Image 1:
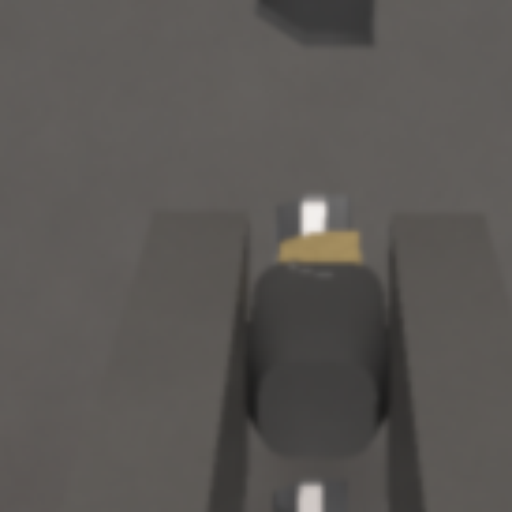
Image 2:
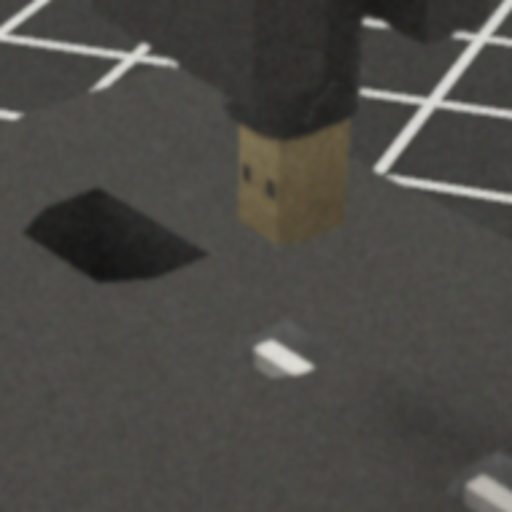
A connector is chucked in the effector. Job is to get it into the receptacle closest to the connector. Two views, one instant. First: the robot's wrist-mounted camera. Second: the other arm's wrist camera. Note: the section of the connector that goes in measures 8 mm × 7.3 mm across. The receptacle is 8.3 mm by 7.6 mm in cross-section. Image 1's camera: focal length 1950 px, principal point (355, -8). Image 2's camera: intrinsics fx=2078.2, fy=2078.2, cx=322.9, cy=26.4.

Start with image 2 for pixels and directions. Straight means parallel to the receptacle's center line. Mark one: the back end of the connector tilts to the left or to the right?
right

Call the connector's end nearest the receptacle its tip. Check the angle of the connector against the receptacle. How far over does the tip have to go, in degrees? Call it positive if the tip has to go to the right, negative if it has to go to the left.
+3°

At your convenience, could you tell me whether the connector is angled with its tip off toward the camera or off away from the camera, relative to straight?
Away

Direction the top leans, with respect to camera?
Toward the camera.

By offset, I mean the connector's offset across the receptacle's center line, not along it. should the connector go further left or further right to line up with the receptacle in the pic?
further left

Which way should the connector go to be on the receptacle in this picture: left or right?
left
